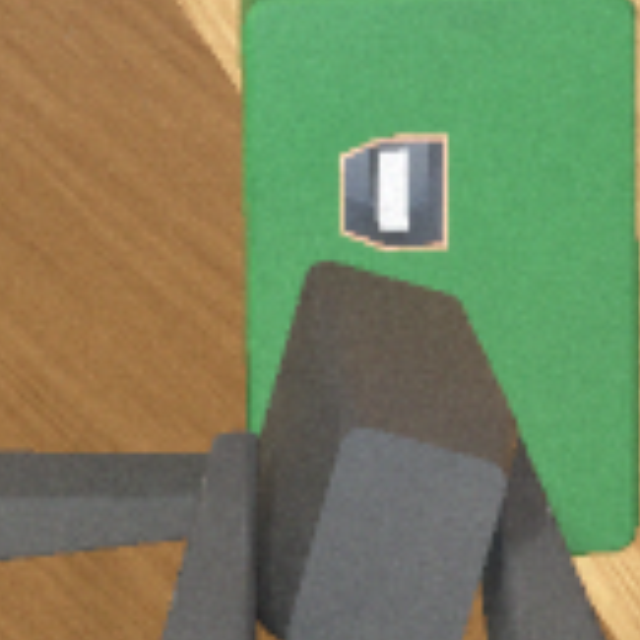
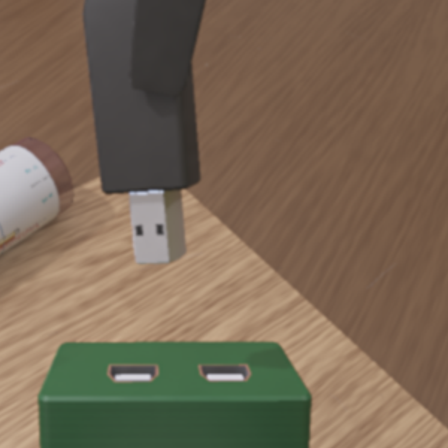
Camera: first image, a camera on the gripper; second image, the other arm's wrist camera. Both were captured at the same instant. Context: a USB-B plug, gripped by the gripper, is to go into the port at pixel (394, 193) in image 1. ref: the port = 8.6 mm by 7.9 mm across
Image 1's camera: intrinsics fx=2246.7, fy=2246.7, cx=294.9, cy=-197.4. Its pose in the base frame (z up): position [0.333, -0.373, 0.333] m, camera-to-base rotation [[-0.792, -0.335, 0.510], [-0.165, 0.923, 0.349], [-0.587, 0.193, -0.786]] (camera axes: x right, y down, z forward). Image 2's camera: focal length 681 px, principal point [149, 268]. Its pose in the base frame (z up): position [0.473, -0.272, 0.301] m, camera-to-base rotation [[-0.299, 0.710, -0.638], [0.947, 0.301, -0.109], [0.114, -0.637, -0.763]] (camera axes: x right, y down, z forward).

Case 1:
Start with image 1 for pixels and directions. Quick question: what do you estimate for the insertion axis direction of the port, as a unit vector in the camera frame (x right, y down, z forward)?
[-0.04, -0.08, 1.00]
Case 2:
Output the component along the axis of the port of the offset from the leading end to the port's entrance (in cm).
2.22 cm
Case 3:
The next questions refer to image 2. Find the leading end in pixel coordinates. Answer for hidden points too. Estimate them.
[158, 259]
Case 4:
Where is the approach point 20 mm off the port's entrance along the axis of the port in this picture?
[132, 266]
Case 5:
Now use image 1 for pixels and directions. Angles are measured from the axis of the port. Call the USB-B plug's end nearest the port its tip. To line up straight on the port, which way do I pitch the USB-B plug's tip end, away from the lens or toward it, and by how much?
Toward the lens, 5°
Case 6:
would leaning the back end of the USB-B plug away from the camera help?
yes
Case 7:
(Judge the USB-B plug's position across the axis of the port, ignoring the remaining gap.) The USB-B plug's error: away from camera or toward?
Away from the camera.
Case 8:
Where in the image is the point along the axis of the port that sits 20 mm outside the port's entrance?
[418, 265]
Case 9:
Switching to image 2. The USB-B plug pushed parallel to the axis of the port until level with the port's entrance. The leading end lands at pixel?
[158, 383]
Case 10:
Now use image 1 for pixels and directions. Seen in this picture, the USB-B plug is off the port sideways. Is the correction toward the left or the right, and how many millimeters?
Toward the right, 6.2 mm
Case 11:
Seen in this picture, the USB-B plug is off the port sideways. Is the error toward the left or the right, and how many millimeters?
Toward the left, 6.2 mm
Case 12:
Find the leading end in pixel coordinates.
[348, 341]
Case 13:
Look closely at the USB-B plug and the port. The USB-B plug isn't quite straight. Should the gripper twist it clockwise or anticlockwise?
anticlockwise
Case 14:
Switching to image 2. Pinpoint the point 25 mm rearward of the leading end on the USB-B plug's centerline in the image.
[145, 108]
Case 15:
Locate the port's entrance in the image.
[132, 373]
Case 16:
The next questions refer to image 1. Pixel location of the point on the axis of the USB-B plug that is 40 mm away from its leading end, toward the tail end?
[388, 520]
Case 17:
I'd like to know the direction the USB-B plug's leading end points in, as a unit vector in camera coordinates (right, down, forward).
[-0.03, 0.00, 1.00]
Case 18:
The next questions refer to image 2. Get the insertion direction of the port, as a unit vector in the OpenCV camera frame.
[0.00, 0.98, 0.20]
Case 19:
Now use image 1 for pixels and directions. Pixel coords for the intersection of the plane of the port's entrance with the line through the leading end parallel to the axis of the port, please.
[330, 252]
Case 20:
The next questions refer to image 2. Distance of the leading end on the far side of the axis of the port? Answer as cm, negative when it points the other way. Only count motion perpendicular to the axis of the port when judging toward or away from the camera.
-0.52
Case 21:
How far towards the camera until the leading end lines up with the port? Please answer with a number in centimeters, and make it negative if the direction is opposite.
-0.52
